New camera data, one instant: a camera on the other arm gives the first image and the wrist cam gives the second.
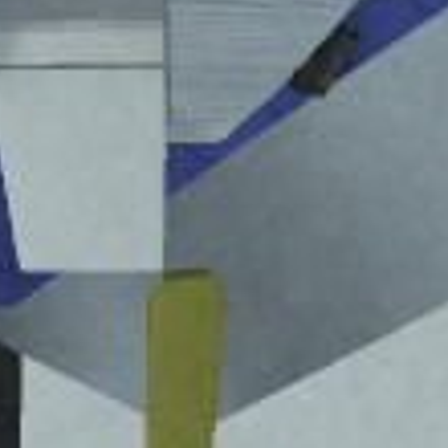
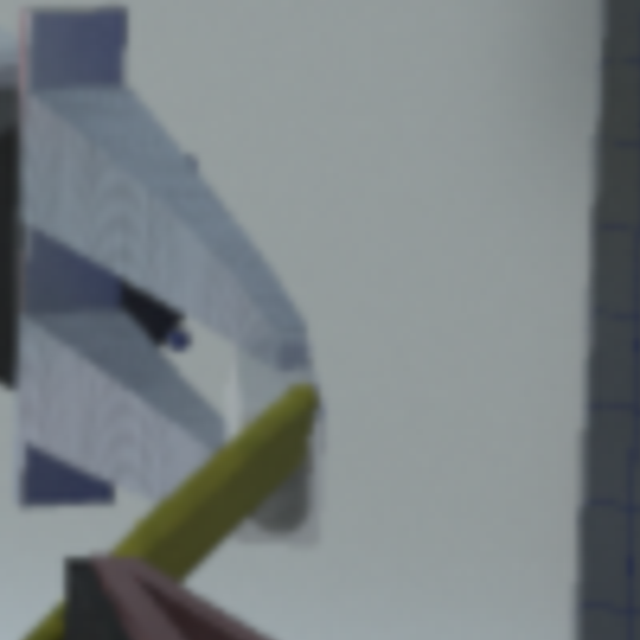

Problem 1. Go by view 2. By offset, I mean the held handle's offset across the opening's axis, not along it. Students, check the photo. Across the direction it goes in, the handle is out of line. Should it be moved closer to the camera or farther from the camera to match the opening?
Farther
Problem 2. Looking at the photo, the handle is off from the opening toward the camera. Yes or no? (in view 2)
Yes
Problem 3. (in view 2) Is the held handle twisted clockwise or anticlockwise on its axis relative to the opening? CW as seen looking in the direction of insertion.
Clockwise
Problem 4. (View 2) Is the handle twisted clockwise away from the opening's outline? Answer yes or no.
Yes
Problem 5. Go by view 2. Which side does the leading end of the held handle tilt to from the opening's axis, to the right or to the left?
Right
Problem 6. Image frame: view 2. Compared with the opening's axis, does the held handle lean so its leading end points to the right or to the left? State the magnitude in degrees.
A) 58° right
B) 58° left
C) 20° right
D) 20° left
C
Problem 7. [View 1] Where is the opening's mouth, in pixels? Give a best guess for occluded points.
[92, 235]
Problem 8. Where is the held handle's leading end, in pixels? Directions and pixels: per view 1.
[187, 273]
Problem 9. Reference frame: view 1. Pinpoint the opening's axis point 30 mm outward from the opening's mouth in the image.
[101, 348]
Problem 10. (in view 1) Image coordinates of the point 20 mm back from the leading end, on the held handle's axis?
[182, 380]
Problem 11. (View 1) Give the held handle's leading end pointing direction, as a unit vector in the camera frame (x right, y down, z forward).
[0.02, -0.74, -0.67]
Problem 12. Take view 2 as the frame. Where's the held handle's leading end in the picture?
[306, 416]
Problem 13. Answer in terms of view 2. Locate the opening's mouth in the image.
[279, 479]
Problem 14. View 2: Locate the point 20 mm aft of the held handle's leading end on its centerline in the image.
[253, 466]
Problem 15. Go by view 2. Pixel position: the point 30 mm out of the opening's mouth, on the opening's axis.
[293, 567]
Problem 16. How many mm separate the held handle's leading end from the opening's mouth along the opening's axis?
12.0 mm
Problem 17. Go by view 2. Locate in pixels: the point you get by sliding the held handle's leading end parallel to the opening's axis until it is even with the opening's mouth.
[300, 387]
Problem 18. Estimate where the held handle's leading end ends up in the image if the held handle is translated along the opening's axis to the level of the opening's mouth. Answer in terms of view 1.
[191, 223]
